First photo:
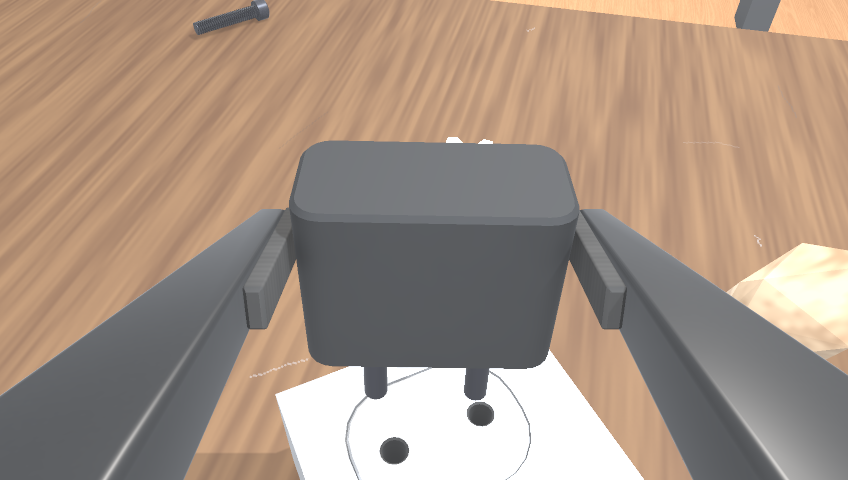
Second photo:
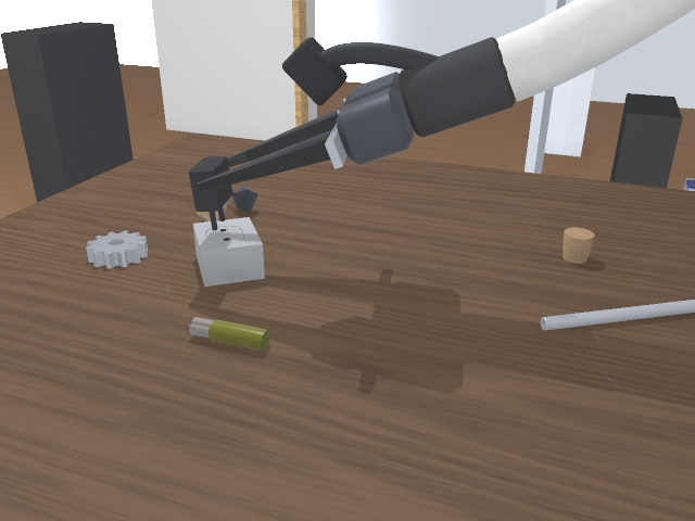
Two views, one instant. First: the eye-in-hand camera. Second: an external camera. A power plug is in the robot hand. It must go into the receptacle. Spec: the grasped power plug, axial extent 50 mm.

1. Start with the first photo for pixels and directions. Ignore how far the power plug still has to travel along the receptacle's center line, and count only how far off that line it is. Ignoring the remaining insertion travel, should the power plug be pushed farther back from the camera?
No.
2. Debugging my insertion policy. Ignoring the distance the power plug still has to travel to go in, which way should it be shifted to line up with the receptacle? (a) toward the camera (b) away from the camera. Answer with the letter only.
a
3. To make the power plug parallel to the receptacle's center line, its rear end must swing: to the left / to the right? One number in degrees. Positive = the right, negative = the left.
-1
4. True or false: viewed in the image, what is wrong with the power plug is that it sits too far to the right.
False
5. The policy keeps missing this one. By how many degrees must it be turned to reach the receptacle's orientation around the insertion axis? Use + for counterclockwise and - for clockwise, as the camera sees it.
25°
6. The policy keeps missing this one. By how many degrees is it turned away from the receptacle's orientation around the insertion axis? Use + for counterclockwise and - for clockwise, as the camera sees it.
-25°
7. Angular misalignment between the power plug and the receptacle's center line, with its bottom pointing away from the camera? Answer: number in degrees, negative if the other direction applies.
-5
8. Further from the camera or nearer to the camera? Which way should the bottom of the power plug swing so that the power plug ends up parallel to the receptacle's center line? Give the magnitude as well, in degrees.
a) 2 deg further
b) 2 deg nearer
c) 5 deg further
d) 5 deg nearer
c
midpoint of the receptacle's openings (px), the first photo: (438, 431)
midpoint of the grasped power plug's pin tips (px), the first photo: (425, 392)
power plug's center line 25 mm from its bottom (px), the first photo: (429, 300)
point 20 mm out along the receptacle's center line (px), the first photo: (441, 375)
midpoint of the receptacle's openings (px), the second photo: (224, 234)
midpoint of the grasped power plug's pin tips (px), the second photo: (218, 225)
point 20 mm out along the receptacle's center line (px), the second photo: (222, 211)
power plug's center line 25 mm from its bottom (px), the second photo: (213, 195)
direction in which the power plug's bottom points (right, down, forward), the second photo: [0.08, 0.91, 0.42]
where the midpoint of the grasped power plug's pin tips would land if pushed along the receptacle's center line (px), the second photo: (219, 235)
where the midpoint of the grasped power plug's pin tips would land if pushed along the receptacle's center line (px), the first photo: (425, 416)
